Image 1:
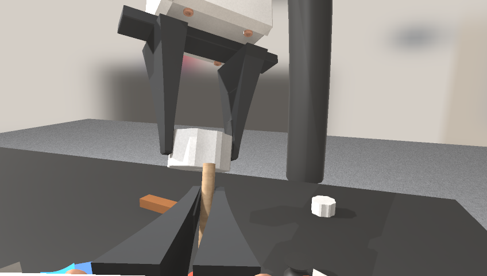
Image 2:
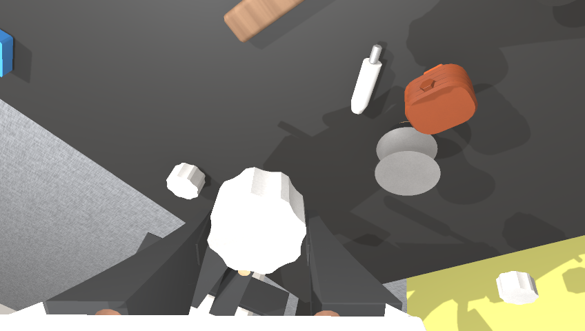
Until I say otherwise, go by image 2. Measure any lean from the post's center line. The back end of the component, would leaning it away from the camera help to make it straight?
No
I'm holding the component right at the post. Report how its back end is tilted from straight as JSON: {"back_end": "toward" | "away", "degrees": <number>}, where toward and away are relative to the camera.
{"back_end": "away", "degrees": 2}
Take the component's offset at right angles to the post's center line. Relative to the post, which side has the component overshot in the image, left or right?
Right
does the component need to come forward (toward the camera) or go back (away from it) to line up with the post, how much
back, 31.3 mm
